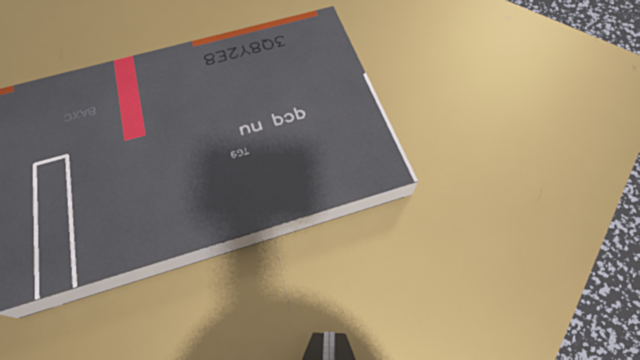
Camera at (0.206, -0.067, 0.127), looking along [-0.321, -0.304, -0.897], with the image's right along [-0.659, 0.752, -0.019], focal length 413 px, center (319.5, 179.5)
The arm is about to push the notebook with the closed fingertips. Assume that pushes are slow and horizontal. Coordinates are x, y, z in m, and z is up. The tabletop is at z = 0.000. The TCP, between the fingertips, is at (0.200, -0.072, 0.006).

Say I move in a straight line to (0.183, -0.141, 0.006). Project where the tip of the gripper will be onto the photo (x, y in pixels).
(205, 161)

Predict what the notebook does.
It slides along with almost no turn.

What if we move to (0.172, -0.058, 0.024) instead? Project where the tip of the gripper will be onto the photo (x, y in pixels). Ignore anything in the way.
(444, 293)
